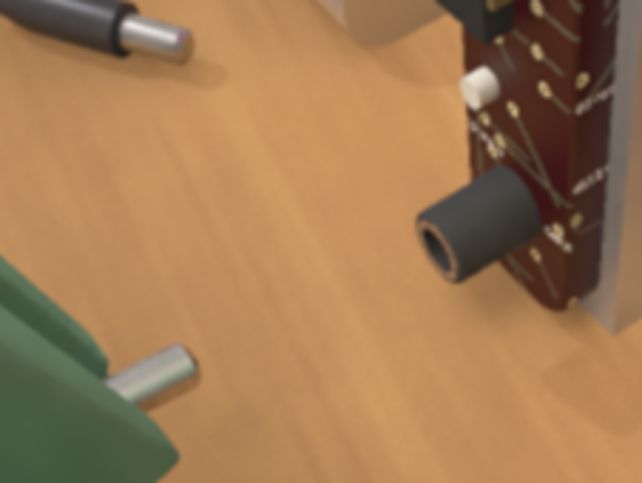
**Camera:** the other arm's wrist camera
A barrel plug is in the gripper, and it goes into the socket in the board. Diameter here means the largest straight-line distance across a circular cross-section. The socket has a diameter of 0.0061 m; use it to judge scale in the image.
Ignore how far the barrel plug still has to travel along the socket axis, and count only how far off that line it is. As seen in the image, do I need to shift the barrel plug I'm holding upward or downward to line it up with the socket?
downward

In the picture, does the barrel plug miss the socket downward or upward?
It misses upward in the picture.

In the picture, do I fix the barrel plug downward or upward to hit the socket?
Fix it downward in the picture.

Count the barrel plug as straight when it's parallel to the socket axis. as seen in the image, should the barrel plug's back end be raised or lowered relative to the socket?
it should be lowered.

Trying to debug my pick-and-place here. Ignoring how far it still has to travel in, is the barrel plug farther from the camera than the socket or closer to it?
Closer

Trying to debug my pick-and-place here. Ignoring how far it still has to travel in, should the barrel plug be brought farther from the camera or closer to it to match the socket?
Farther
